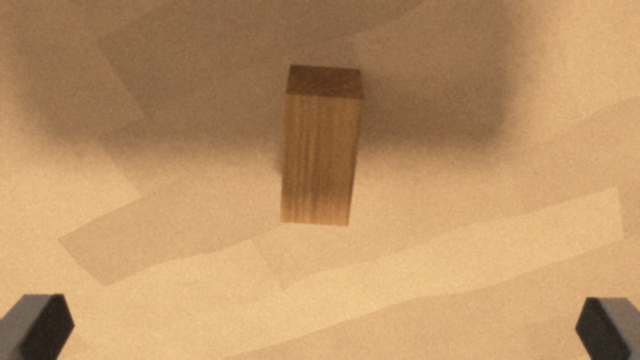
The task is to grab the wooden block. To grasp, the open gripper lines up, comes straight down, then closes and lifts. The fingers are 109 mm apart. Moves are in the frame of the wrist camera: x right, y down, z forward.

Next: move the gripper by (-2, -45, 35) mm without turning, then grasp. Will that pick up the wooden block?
Yes
